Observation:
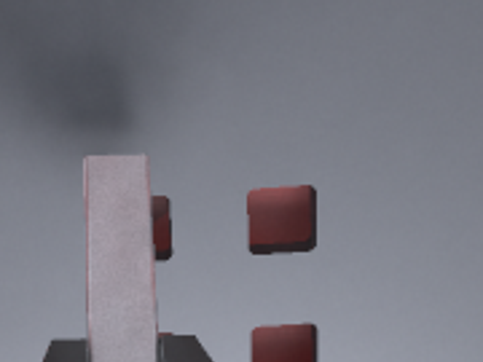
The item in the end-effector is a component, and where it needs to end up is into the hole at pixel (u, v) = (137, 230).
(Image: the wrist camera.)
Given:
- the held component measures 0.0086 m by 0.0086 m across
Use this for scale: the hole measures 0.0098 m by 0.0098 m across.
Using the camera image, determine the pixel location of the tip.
(115, 172)

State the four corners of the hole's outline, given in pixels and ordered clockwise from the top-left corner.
(101, 199), (169, 194), (172, 260), (105, 265)

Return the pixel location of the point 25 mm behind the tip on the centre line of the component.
(121, 332)

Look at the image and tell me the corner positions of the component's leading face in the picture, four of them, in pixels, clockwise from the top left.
(87, 155), (145, 154), (143, 188), (87, 189)

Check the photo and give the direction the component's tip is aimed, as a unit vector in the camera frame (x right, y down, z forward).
[0.00, -0.87, 0.49]

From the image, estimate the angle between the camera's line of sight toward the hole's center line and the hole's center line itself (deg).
15 degrees

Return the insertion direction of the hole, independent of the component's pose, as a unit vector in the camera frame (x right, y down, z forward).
[0.02, -0.34, 0.94]

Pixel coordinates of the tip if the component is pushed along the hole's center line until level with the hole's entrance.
(113, 155)

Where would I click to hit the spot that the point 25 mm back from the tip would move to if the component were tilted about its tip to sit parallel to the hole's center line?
(122, 218)

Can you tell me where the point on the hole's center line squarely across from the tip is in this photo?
(140, 249)

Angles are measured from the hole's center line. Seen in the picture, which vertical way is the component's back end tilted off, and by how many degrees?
Down, 41°

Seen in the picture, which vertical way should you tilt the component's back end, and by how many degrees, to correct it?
Up, 41°

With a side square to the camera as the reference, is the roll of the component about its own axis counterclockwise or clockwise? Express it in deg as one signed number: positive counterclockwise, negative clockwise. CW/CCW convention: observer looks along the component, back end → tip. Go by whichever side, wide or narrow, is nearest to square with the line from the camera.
-2

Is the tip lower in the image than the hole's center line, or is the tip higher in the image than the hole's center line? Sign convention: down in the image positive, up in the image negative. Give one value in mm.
-10.8

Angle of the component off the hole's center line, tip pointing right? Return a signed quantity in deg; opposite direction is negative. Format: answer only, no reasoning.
-1

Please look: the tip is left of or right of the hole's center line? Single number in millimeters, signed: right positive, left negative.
-3.6
